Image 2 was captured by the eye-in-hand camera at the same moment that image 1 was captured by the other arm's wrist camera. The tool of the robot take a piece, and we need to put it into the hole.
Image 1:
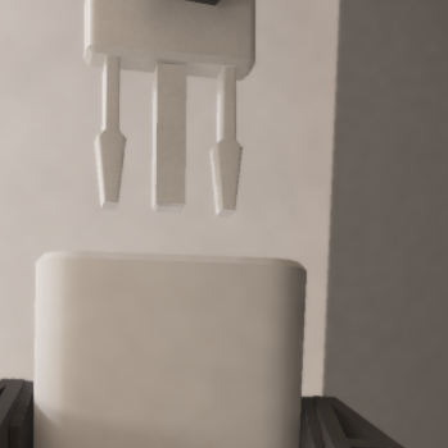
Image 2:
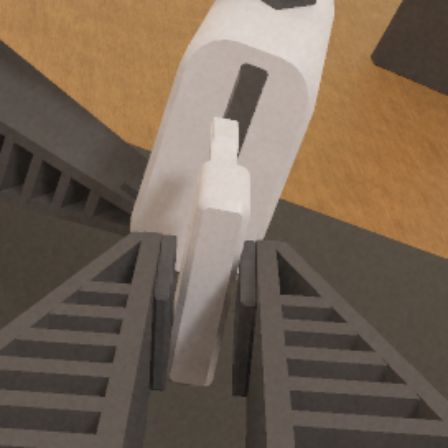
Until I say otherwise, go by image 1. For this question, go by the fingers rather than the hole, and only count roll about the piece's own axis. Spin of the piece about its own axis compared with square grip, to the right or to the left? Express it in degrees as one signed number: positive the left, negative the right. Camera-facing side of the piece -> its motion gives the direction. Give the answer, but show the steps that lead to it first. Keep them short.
Across its tip, its midline runs from (102, 205) to (232, 213)
Square in the fingers, that would run from (103, 202) to (230, 216)
So it's rolled about 7° to the left
=> 7
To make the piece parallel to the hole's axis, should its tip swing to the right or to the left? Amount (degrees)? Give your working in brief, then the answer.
Tip at (168, 209)
30 mm back along its center line: (170, 41)
If it were straight, that would be at (173, 32)
The difference has a component of 3.1 px to the left
At about 5.74 px/mm, that's 3.1 / 5.74 = 0.5 mm
Its back end leans asin(0.5 / 30) = 1° that way, so its tip points to the right
=> Left, 1°
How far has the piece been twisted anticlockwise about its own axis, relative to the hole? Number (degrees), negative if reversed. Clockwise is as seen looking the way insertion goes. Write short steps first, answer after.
Across its tip, its midline runs from (102, 205) to (232, 213)
Matched to the hole, that would run from (101, 208) to (234, 211)
So it's rolled about 8° anticlockwise
=> 8
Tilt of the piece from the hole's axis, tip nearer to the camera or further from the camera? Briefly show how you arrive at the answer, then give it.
Tip at (168, 209)
30 mm back along its center line: (170, 41)
If it were straight, that would be at (173, 32)
The difference has a component of 8.0 px further from the camera
At about 2.27 px/mm, that's 8.0 / 2.27 = 3.5 mm
Its back end leans asin(3.5 / 30) = 7° that way, so its tip points nearer to the camera
=> Nearer
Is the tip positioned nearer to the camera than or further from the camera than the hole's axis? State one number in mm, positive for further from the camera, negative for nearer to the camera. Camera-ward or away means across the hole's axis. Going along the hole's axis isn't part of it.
0.0
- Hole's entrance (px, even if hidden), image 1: (137, 262)
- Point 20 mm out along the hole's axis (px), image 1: (140, 145)
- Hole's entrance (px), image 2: (230, 137)
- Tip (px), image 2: (212, 184)
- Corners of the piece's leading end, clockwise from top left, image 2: (213, 116), (238, 121), (212, 247), (188, 243)
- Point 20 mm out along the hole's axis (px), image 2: (213, 181)
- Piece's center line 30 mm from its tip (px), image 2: (206, 267)
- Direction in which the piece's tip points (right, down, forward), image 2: [0.04, -0.54, 0.84]
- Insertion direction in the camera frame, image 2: [0.16, -0.52, 0.84]
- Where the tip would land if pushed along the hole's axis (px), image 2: (220, 164)
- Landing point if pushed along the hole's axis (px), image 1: (166, 262)
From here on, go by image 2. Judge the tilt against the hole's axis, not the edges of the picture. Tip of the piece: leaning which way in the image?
Left
